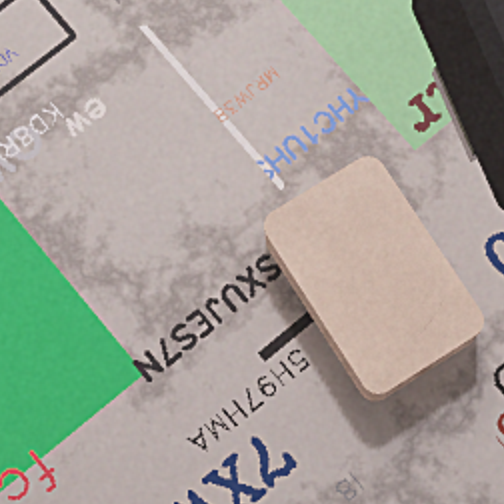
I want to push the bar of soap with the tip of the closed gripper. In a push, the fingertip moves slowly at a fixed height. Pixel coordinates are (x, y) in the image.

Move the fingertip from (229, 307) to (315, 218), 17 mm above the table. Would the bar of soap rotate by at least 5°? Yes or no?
Yes
